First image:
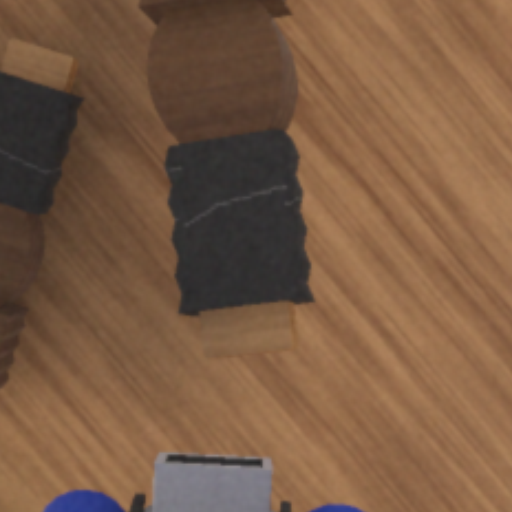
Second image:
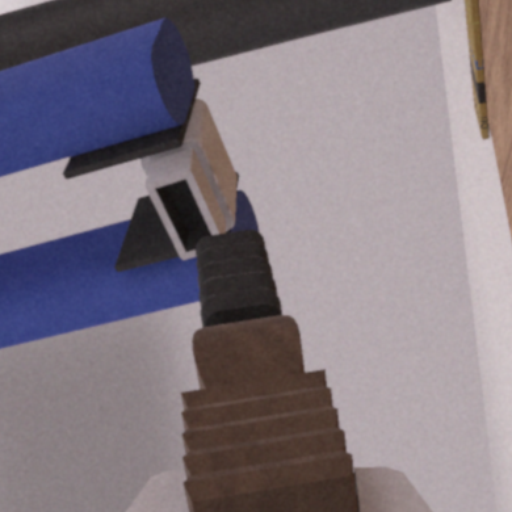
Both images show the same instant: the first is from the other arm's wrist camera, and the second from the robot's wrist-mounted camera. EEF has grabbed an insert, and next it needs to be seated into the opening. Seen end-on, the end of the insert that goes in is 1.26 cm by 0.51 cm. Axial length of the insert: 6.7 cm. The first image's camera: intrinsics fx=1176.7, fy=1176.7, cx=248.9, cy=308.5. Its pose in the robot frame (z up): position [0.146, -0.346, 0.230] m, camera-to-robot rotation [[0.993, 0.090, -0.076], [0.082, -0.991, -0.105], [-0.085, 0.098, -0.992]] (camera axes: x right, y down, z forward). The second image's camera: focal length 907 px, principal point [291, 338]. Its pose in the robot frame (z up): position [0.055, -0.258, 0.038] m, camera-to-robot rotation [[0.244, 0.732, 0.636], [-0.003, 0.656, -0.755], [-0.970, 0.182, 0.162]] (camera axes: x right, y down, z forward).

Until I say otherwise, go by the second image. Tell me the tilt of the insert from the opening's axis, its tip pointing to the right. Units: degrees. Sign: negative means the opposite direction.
-4
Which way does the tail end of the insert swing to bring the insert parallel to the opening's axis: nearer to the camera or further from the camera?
further
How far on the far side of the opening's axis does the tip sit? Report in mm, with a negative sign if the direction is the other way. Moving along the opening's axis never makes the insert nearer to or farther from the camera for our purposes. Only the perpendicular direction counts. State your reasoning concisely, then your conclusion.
The second image: tip at [234, 273], opening at [185, 216]
The first image: tip at [251, 353], opening at [214, 460]
Let g be the gap along the axis, d the offset away from the second image's camera, and s the offset to the right in the second image
s ≈ 8.3 mm
In the second image it looks 7.5 mm out along the axis: 0.52 g + 0.85 d - 0.04 s = 7.5
In the first image it looks 15.1 mm out along the axis: 0.98 g - 0.09 d + 0.17 s = 15.1
Solving: g = 14.0 mm, d = 0.6 mm
So: 0.6
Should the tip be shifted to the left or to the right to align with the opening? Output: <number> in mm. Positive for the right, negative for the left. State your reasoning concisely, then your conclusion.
Tip at [234, 273], opening at [185, 216]
Gap along the axis ≈ 13.9 mm
Pushed straight in, it lands at [236, 225]
Its miss has a component of 50.9 px to the right
Scale that way ≈ 6.1 px/mm
Offset = 50.9 / 6.1 = 8.3 mm
So: -8.3
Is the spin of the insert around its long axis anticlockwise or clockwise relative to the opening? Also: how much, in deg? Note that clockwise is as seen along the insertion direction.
13° clockwise
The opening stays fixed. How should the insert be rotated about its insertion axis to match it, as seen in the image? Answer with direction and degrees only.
counterclockwise 13 degrees
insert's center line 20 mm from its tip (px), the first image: [237, 213]
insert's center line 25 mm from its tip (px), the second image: [247, 349]
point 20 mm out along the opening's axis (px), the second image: [176, 287]
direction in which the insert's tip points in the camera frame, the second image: [-0.12, -0.46, 0.88]
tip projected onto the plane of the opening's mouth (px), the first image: [246, 452]
